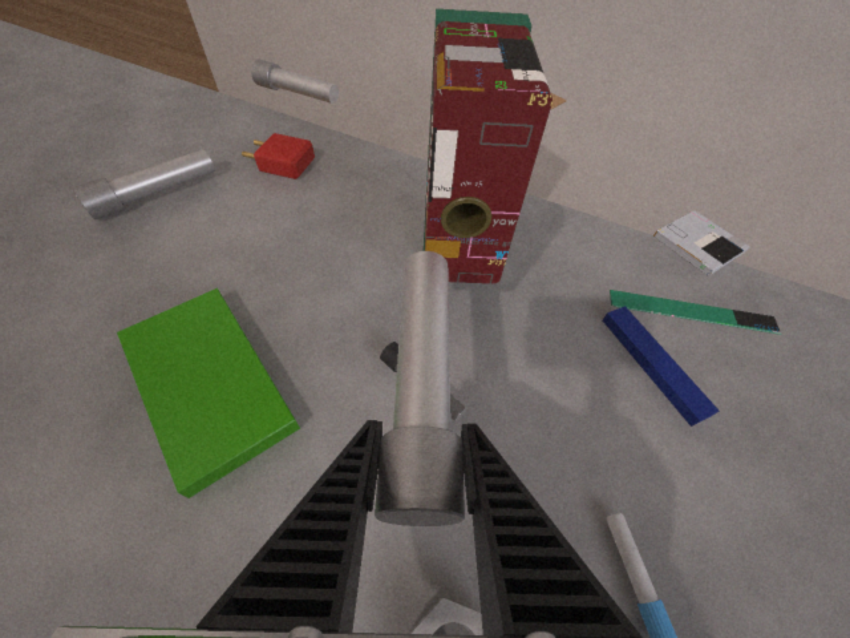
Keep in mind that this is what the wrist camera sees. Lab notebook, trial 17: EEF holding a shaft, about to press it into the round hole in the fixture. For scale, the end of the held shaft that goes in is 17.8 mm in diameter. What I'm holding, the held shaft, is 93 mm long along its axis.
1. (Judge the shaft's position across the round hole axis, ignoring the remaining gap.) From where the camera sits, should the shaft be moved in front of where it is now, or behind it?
behind
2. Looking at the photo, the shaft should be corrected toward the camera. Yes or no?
No
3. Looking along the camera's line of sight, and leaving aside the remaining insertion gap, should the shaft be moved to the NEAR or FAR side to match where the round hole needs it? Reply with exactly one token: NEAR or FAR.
FAR
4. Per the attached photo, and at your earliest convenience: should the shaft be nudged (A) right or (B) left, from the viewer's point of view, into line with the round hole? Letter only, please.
A
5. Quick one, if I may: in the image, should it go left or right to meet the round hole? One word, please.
right
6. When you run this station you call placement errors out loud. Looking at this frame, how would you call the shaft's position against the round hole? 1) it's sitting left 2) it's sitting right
1
